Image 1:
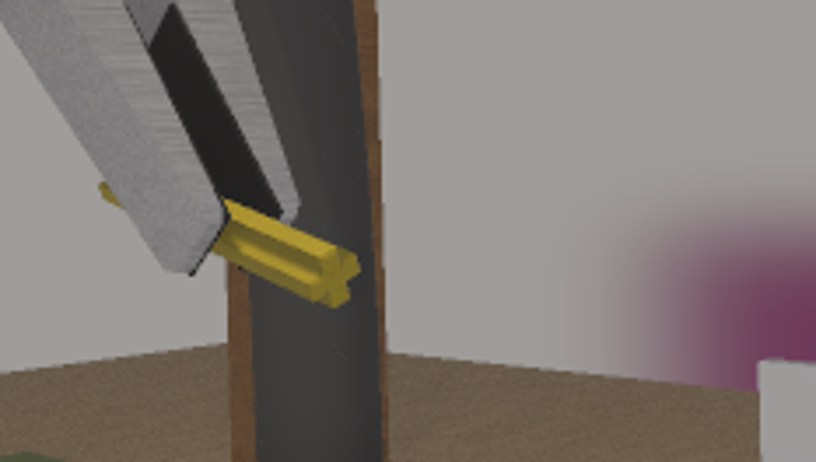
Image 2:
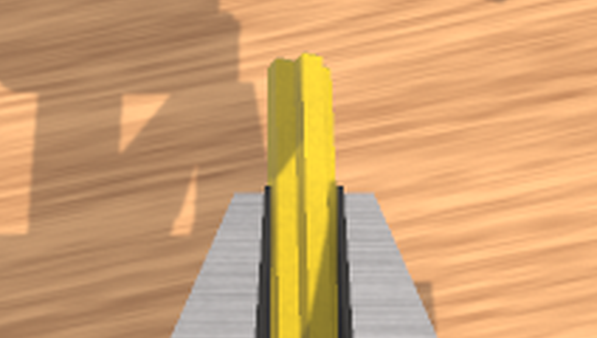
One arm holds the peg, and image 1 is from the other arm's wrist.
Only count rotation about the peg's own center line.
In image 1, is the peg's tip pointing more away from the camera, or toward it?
Toward
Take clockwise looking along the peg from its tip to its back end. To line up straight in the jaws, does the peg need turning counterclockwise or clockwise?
Clockwise
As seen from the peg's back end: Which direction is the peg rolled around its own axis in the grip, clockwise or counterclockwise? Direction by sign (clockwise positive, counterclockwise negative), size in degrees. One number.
25
